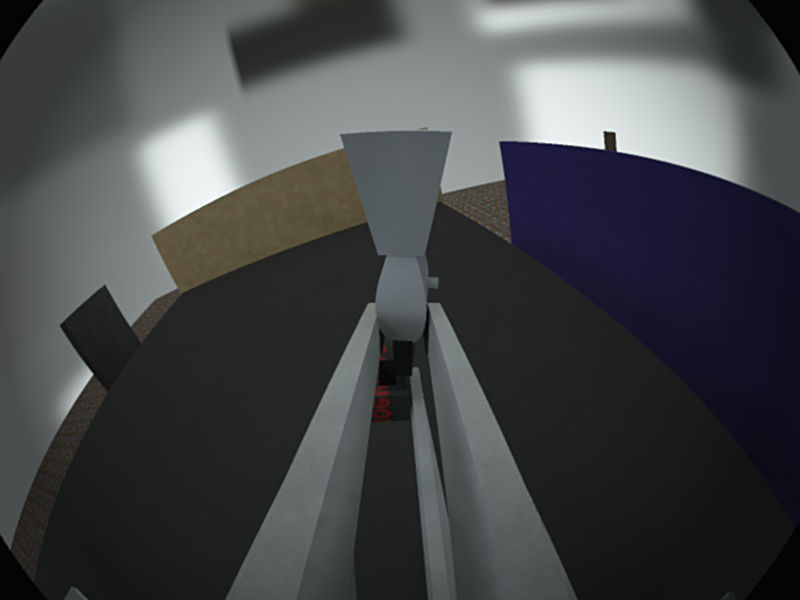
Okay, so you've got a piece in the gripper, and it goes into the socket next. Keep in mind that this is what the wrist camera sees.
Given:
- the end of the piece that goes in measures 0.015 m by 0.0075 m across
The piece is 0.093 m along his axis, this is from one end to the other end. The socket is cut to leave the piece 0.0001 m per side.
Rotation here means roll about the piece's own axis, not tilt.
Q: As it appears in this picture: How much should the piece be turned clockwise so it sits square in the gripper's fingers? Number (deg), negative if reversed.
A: -6

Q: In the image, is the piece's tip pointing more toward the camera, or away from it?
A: Away
